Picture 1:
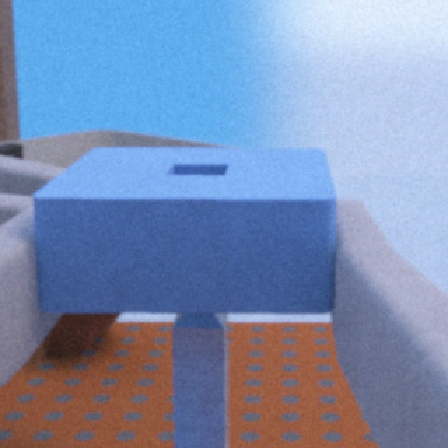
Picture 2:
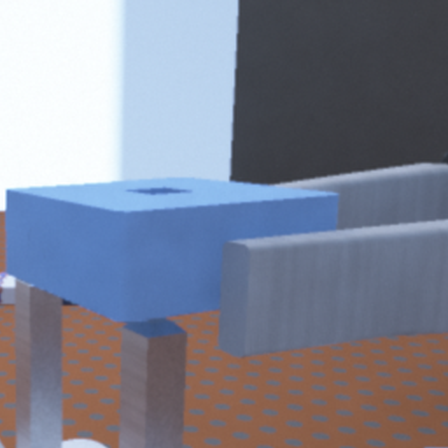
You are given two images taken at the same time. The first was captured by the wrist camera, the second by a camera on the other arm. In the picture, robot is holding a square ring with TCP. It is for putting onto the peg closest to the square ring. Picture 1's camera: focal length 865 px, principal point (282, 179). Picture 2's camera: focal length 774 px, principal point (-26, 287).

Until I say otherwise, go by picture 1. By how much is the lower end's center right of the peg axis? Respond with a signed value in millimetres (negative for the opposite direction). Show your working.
Lower end at (199, 268), peg at (200, 307)
Gap along the axis ≈ 6.7 mm
Pushed straight on, it lands at (200, 308)
Its miss has a component of 0.1 px right
Scale that way ≈ 6.13 px/mm
Offset = 0.1 / 6.13 = 0.0 mm
So: 0.0
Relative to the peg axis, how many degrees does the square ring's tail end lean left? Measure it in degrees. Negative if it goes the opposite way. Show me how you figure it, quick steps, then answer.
Lower end at (199, 268)
10 mm back along its center line: (198, 208)
If it were straight, that would be at (198, 208)
The difference has a component of 0.0 px right
At about 6.28 px/mm, that's 0.0 / 6.28 = 0.0 mm
Its tail end leans asin(0.0 / 10) = 0° that way
So: 0
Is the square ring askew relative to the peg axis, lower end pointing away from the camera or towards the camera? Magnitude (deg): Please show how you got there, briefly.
Lower end at (199, 268)
10 mm back along its center line: (198, 208)
If it were straight, that would be at (198, 208)
The difference has a component of 0.0 px away from the camera
At about 1.47 px/mm, that's 0.0 / 1.47 = 0.0 mm
Its tail end leans asin(0.0 / 10) = 0° that way
So: 0°
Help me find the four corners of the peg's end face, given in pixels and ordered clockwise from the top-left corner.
(187, 302), (215, 302), (213, 312), (184, 312)
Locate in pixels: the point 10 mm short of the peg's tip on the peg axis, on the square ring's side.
(199, 249)
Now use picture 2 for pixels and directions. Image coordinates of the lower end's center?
(156, 282)
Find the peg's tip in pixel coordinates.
(154, 319)
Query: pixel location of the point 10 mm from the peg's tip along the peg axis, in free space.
(155, 265)
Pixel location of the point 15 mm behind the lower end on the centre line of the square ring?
(158, 198)
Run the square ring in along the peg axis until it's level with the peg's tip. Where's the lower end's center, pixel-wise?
(155, 319)
